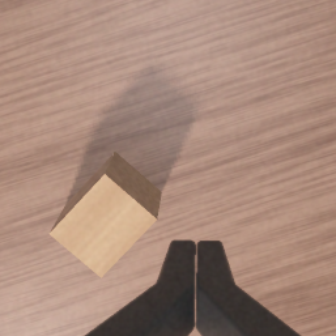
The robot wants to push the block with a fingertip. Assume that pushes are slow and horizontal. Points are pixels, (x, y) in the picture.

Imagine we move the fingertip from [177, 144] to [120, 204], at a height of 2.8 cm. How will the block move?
It slides along with almost no turn.
